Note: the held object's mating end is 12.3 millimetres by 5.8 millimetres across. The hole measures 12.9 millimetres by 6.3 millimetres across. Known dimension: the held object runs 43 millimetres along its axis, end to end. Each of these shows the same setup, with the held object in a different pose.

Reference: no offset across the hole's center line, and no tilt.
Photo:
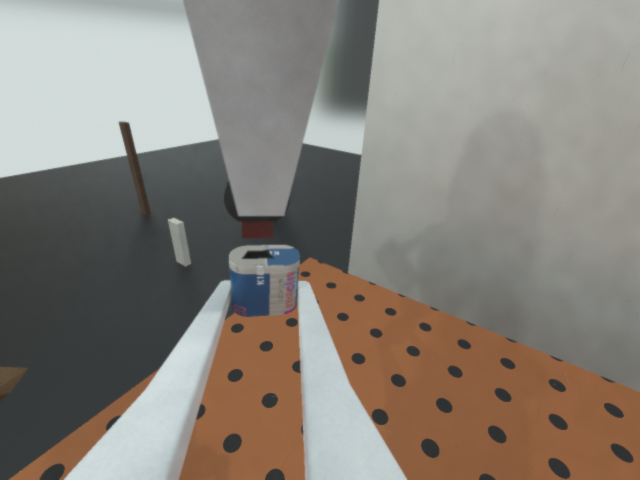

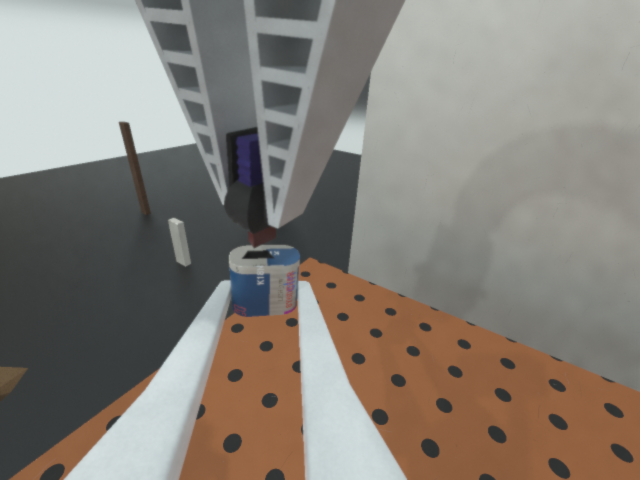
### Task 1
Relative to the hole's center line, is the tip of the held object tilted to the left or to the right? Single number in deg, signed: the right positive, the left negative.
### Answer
0

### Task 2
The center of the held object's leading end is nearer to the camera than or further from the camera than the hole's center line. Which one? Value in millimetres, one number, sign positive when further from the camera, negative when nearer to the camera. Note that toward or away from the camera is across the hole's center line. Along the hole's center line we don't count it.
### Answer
2

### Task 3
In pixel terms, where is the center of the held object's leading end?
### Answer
(260, 240)

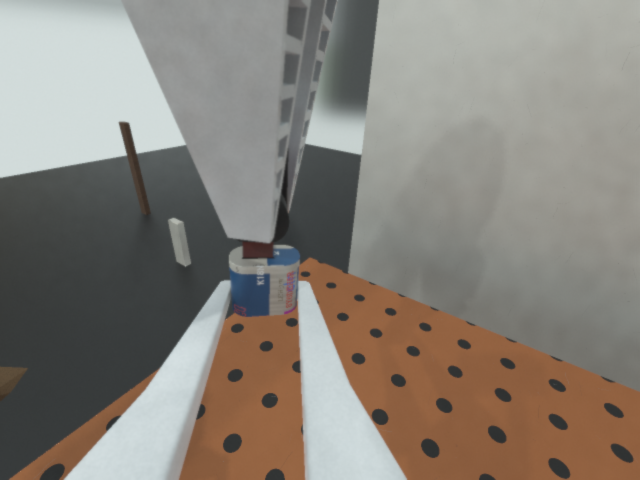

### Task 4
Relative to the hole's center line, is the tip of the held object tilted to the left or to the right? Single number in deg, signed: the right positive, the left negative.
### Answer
-1

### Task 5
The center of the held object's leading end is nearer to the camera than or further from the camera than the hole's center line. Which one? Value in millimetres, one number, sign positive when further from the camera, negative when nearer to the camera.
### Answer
0

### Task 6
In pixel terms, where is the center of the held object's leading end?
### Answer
(258, 253)

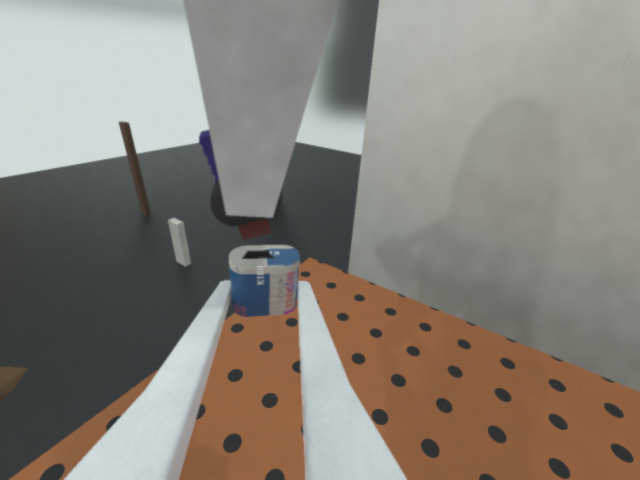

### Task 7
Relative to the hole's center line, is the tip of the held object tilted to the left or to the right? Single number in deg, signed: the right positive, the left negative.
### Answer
16

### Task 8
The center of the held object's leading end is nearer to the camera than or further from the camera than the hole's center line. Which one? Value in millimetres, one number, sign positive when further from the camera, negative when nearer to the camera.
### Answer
2

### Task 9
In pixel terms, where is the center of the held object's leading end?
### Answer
(257, 232)

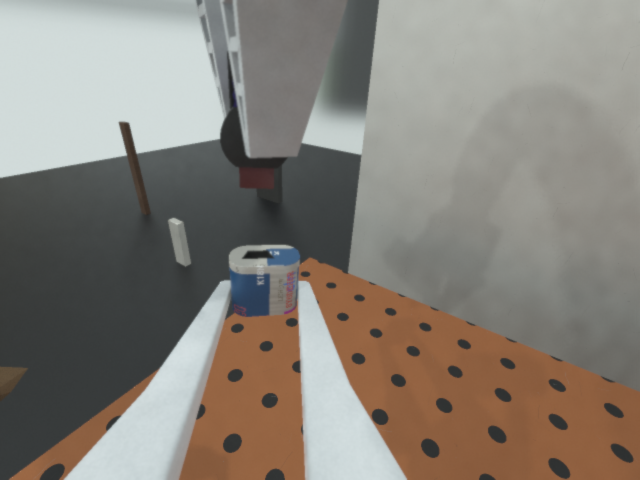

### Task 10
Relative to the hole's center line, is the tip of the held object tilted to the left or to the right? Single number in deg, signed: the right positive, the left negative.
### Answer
0

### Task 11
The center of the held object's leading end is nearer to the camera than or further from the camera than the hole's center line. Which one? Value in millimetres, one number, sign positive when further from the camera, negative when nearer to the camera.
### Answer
0

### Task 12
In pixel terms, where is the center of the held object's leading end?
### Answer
(256, 186)

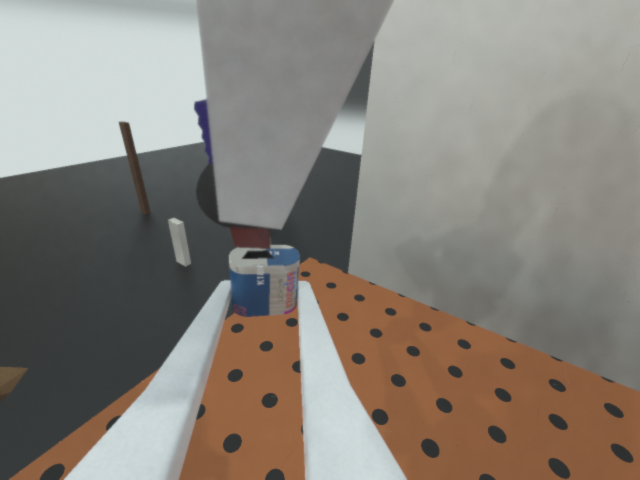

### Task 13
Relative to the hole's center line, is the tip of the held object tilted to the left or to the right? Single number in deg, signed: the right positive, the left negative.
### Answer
10

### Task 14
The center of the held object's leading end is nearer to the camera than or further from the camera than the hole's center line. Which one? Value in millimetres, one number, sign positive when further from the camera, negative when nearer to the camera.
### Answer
-25

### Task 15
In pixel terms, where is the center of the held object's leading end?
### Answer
(256, 243)

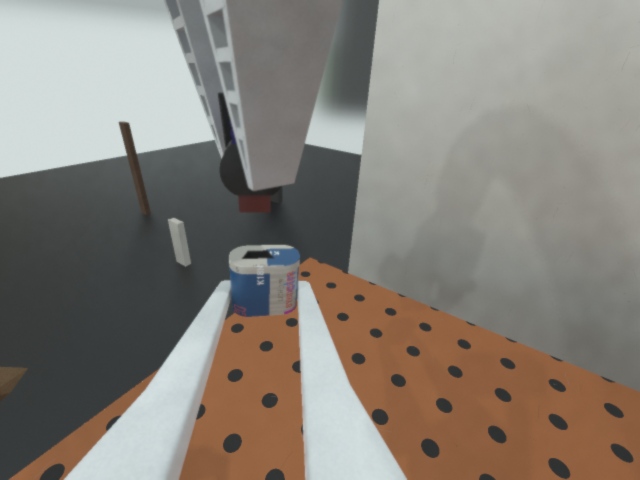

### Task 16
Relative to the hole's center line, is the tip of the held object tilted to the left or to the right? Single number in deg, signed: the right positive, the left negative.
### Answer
1

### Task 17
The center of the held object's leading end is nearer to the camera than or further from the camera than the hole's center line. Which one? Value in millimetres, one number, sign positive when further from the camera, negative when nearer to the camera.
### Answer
6

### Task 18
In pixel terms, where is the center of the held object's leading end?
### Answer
(255, 209)

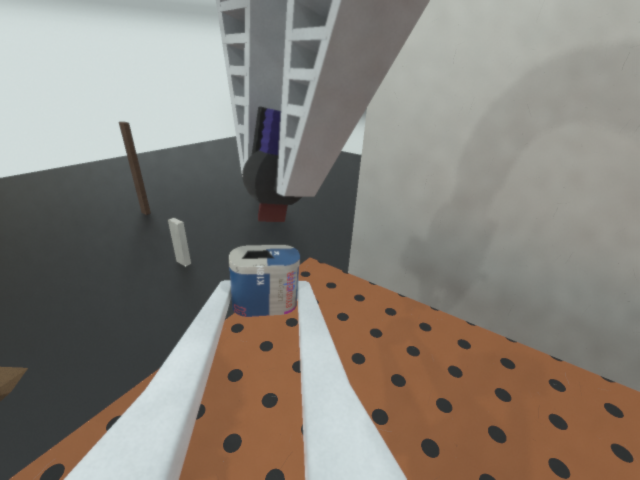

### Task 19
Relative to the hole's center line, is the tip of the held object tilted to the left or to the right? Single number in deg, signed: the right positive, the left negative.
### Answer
-9

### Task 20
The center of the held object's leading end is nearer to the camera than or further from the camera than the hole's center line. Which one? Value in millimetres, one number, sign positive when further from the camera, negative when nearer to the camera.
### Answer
7

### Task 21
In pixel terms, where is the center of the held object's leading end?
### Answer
(268, 219)
